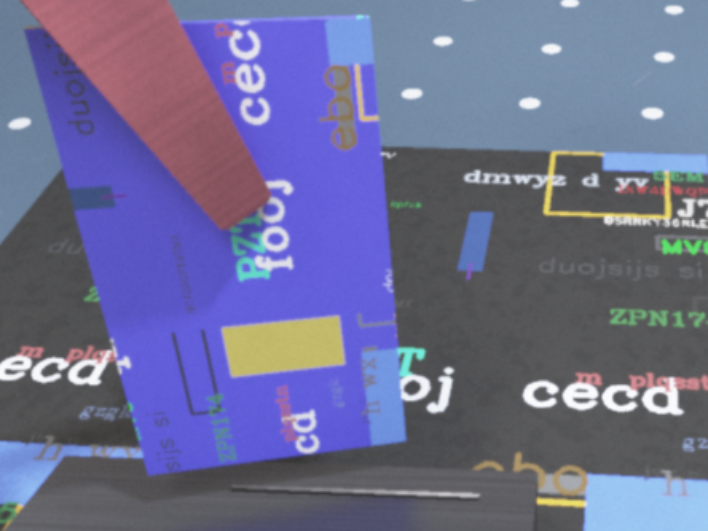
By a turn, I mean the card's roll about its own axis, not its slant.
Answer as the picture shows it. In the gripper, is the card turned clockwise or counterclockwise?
clockwise

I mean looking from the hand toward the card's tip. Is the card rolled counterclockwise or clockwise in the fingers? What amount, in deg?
18 degrees clockwise

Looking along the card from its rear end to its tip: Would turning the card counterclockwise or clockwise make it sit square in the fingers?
counterclockwise

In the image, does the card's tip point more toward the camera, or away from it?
away
